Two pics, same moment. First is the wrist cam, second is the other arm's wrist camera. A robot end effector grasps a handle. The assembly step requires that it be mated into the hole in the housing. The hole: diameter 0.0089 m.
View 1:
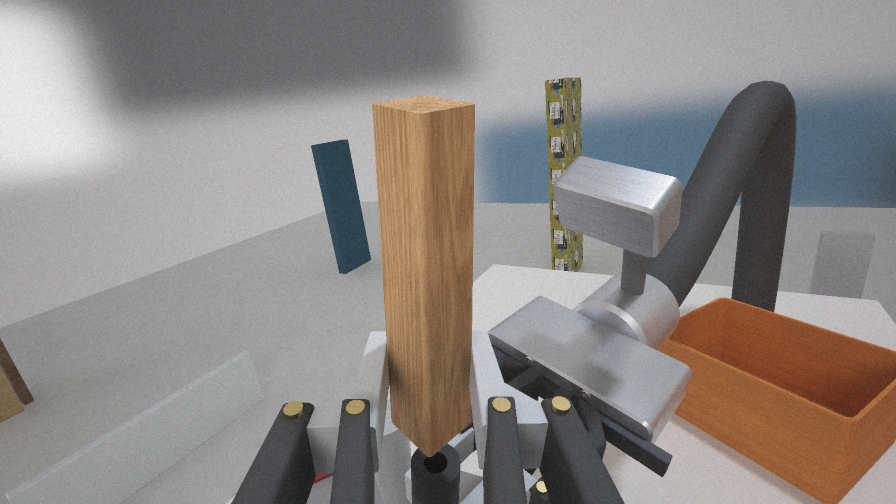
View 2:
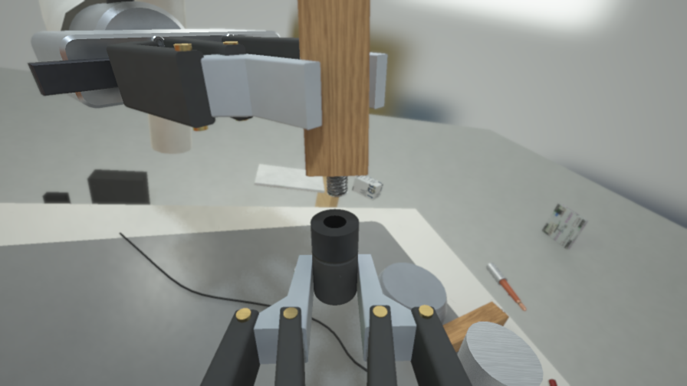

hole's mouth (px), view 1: x=435, y=462
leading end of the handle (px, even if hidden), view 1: x=431, y=441
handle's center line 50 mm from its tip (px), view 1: x=429, y=334
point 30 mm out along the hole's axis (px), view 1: x=436, y=405
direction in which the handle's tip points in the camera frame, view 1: [0.00, 0.87, 0.49]
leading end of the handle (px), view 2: x=337, y=192
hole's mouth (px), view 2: x=334, y=221
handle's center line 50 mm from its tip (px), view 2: x=334, y=42
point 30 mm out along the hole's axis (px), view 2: x=334, y=147
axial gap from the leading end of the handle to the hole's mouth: 12.0 mm
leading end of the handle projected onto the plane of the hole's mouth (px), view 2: x=337, y=219
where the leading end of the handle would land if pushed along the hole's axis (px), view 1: x=431, y=462
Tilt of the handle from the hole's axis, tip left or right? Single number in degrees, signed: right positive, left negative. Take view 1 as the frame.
1
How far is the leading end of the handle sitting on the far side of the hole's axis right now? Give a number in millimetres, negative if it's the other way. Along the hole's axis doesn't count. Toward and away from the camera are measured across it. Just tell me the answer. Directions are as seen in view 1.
-0.1
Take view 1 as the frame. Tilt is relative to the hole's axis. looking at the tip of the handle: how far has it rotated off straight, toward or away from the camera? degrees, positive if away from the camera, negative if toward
+2°
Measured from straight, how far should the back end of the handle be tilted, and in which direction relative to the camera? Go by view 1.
2°, away from the camera
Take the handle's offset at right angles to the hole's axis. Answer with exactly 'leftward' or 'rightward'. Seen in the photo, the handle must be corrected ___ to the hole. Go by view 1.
rightward
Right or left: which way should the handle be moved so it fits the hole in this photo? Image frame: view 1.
right
